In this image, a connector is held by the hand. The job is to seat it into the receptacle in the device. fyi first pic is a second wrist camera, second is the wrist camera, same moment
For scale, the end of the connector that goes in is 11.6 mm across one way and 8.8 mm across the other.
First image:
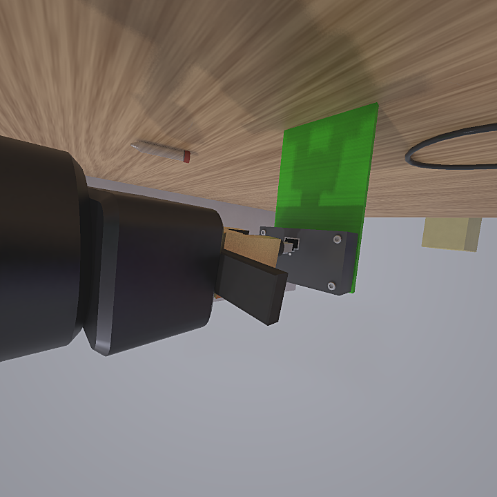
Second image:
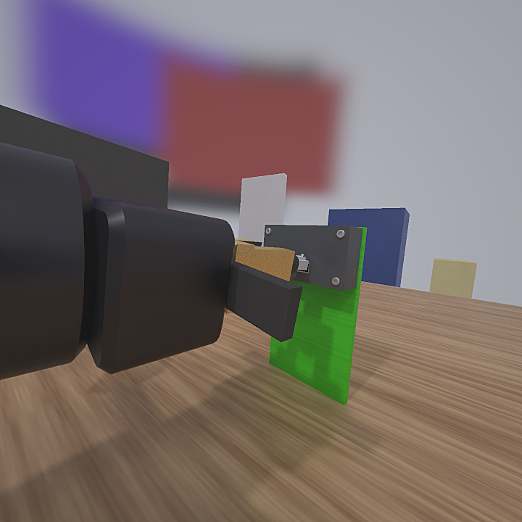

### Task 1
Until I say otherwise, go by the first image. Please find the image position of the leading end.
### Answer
[286, 245]
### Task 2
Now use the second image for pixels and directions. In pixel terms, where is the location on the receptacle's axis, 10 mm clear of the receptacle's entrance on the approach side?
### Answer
[293, 266]
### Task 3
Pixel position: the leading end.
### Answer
[301, 263]
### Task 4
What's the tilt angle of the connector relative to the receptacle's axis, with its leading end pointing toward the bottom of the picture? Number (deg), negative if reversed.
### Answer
3
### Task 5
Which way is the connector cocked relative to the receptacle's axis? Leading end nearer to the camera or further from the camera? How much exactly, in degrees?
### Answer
0°
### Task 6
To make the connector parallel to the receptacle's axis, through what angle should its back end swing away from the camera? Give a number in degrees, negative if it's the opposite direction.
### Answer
0
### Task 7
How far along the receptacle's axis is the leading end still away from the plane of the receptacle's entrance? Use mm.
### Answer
3.6 mm
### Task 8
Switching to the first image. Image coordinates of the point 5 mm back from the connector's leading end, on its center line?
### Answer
[282, 246]
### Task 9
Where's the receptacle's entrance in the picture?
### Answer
[291, 243]
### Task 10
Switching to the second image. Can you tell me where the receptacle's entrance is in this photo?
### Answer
[301, 266]
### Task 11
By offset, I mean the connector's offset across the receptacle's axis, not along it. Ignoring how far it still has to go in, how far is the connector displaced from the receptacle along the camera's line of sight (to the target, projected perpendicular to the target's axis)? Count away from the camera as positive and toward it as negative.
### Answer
-2.5 mm
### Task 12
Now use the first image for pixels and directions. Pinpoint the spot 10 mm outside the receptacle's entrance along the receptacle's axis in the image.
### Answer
[284, 242]
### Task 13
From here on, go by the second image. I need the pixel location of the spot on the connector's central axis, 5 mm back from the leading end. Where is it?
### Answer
[297, 263]
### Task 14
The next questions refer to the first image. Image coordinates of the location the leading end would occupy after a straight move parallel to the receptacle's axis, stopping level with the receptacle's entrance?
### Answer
[288, 246]
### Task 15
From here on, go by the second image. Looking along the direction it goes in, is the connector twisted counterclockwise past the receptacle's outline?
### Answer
No.
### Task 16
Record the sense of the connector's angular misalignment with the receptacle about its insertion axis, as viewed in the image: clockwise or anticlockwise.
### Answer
clockwise
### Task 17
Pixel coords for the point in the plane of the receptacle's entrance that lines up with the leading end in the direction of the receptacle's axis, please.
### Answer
[304, 263]
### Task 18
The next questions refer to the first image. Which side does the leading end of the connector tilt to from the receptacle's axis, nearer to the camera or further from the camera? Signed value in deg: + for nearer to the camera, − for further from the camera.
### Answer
-1
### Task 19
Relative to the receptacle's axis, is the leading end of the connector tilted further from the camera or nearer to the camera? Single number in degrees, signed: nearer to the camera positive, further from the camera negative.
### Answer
-1
